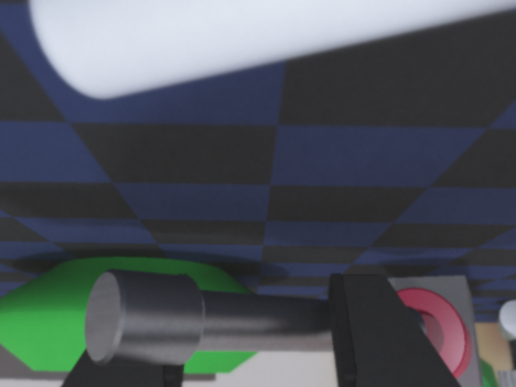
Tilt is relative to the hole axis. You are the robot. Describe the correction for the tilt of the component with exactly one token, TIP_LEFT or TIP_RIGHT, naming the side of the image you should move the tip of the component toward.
TIP_LEFT
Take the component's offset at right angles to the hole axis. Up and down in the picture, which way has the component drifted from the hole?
Up
